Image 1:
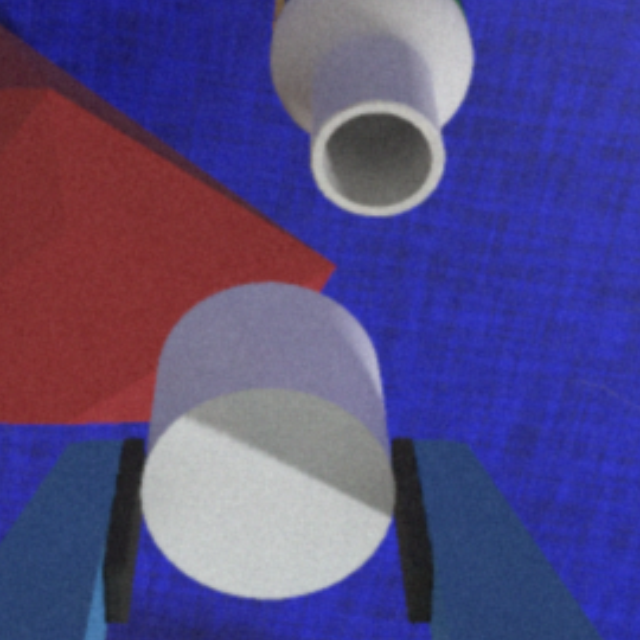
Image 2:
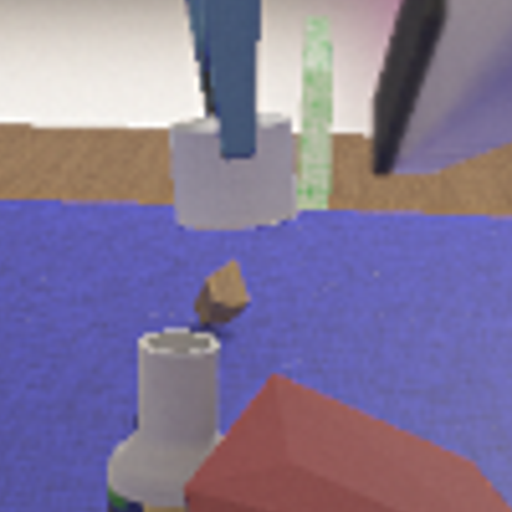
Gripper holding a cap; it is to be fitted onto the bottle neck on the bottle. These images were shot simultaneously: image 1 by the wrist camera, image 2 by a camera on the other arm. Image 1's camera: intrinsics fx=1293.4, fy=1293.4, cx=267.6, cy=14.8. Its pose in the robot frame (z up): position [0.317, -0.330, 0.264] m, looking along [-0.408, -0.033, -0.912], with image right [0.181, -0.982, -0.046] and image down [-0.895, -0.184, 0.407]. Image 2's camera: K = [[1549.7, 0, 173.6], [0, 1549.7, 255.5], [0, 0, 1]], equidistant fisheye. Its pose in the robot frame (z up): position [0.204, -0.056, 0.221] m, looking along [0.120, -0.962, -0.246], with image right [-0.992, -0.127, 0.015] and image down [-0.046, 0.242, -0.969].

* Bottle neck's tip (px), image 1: x=377, y=160
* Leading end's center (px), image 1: x=268, y=378
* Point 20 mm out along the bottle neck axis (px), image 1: x=382, y=255
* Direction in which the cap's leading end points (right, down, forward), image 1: [0.00, -0.32, 0.95]
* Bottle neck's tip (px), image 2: x=178, y=342
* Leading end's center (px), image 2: x=237, y=218
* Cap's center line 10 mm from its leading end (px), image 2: x=233, y=166
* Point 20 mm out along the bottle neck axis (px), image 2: x=180, y=246
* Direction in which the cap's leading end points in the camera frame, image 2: [0.08, 0.98, 0.21]
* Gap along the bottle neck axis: 28.4 mm
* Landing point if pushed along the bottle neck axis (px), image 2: x=233, y=360
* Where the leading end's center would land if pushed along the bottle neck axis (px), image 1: x=278, y=227
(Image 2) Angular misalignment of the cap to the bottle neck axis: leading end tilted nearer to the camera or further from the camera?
Nearer
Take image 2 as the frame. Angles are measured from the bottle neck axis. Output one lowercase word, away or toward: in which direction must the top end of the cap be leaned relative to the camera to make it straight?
toward
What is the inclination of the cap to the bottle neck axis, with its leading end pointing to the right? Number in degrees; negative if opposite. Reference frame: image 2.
6
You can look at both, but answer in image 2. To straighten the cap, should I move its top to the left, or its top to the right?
Top to the right
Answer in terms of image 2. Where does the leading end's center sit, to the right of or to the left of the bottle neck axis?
Right
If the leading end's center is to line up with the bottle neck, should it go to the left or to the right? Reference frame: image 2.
Left
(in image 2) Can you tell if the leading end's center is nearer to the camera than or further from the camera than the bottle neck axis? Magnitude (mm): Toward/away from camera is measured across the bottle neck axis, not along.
Nearer, 11.1 mm
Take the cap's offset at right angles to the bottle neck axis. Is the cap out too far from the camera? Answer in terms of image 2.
No
